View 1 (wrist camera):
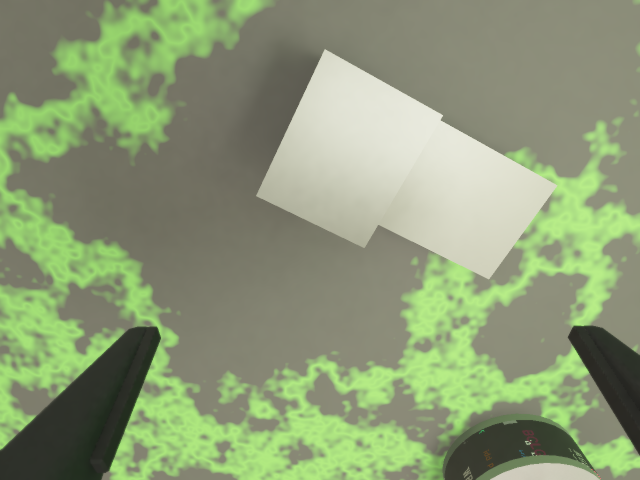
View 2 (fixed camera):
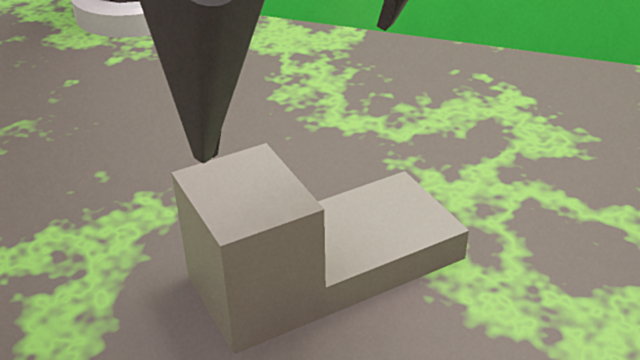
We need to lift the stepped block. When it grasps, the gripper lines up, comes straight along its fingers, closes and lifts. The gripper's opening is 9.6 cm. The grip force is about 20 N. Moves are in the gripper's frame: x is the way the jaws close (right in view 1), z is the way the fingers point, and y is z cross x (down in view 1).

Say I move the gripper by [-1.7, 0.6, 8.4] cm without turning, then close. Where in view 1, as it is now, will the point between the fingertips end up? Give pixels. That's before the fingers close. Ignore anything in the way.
[304, 181]

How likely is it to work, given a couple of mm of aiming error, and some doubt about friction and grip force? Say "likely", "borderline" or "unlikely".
borderline

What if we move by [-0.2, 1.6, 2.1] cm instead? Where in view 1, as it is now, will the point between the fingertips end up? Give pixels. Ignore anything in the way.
[348, 313]

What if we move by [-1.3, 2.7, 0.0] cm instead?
[311, 399]
